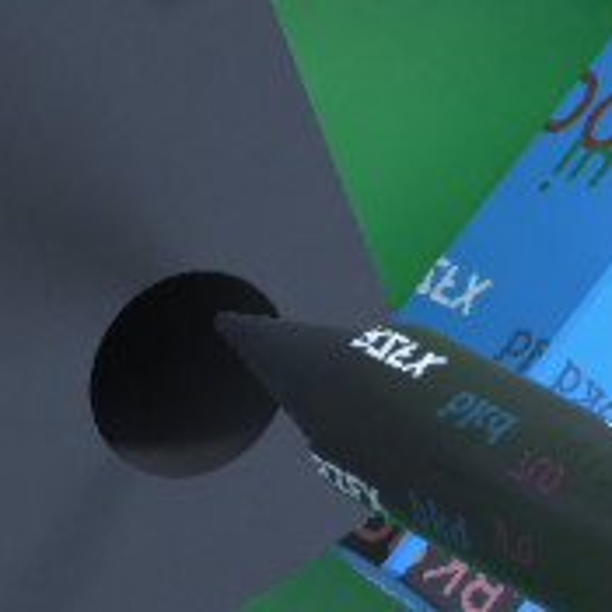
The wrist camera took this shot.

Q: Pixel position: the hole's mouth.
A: (193, 375)

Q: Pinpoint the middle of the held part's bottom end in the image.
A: (221, 321)

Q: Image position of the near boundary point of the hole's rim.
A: (107, 329)

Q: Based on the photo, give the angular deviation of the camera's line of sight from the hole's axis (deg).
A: 36.5°

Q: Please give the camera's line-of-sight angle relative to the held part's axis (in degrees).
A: 36.4°

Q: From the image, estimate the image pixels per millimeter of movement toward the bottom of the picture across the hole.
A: 12.3

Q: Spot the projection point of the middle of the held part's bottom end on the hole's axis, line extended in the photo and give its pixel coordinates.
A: (207, 383)

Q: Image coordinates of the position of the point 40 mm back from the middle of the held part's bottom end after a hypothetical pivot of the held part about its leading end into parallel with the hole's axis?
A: (532, 489)

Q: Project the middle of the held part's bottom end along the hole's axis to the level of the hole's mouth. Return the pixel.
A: (207, 313)

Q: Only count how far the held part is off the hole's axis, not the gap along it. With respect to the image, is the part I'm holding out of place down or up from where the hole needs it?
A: up

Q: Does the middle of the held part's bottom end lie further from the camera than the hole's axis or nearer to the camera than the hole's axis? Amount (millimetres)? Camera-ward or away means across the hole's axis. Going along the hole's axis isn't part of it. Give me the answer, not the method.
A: nearer, 2 mm
